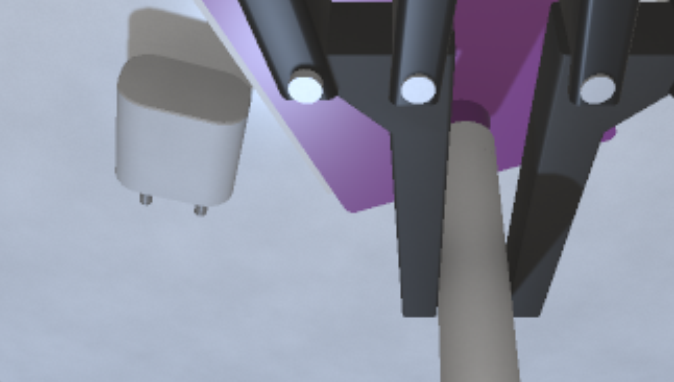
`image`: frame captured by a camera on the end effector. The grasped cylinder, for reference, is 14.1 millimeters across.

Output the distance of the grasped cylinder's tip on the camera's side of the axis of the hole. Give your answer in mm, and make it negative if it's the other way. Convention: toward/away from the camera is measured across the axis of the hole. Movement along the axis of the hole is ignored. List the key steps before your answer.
Tip at (463, 139), hole at (459, 124)
Gap along the axis ≈ 6.9 mm
Pushed straight in, it lands at (461, 119)
Its miss has a component of 4.8 px toward the camera
Scale that way ≈ 3.26 px/mm
Offset = 4.8 / 3.26 = 1.5 mm
Final answer: 1.5
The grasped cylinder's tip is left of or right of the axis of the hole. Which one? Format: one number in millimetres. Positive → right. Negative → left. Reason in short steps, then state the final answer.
Tip at (463, 139), hole at (459, 124)
Gap along the axis ≈ 6.9 mm
Pushed straight in, it lands at (461, 119)
Its miss has a component of 2.6 px right
Scale that way ≈ 4.23 px/mm
Offset = 2.6 / 4.23 = 0.6 mm
Final answer: 0.6
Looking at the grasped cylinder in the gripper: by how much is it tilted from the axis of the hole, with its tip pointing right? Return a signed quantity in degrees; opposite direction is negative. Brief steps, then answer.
Tip at (463, 139)
50 mm back along its center line: (475, 318)
If it were straight, that would be at (477, 317)
The difference has a component of 1.4 px left
At about 5.32 px/mm, that's 1.4 / 5.32 = 0.3 mm
Its back end leans asin(0.3 / 50) = 0° that way
Final answer: 0
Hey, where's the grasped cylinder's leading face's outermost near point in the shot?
(462, 122)
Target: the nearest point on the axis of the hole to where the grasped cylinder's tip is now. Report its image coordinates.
(460, 144)
